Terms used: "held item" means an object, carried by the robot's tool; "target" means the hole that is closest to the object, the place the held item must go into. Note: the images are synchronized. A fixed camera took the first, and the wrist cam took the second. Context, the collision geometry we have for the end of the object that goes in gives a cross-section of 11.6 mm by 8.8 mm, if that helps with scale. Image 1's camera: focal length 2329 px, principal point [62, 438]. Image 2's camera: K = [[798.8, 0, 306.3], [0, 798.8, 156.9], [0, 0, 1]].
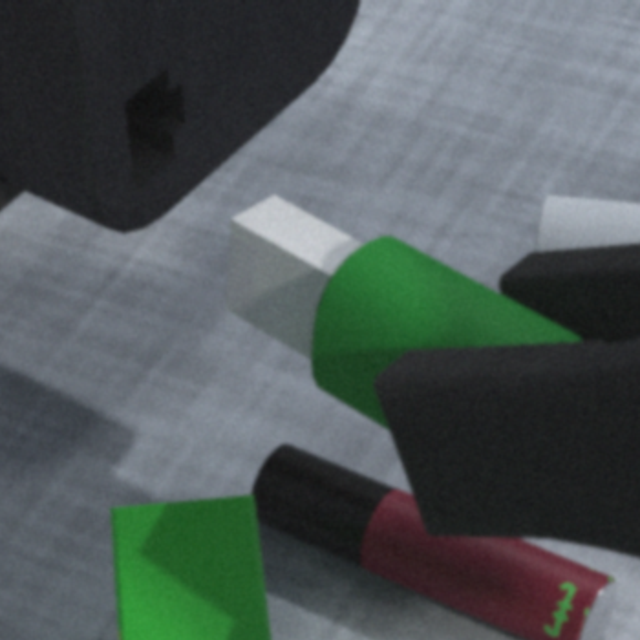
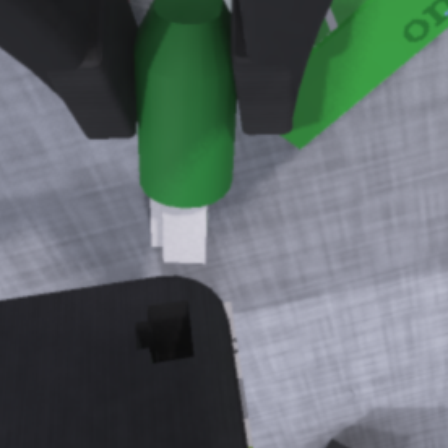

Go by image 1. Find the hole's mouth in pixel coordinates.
[150, 130]

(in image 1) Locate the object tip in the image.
[247, 251]

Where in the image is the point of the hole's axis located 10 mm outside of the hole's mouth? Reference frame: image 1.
[223, 161]

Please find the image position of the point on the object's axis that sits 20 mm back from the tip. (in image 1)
[392, 334]

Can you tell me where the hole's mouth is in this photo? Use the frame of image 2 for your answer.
[169, 330]

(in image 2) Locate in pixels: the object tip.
[186, 237]

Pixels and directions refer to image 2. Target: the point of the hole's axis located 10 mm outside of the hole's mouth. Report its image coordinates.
[162, 294]

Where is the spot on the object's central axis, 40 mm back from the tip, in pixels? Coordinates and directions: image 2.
[188, 31]

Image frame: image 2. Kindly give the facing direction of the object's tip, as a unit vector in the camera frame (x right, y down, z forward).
[-0.10, 0.76, 0.64]

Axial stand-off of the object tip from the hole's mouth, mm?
16.7 mm

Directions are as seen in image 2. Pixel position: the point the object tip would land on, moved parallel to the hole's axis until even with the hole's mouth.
[196, 300]

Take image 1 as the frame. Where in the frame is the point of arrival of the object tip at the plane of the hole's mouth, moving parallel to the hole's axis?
[125, 197]

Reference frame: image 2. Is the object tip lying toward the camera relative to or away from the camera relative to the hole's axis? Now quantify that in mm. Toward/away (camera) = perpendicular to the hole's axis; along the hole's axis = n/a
Away, 5.3 mm

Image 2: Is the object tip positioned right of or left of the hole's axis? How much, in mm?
Right, 5.5 mm

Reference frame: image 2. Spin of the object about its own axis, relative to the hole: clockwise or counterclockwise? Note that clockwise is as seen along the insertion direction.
Clockwise

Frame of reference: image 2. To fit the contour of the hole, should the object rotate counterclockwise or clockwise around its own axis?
Counterclockwise
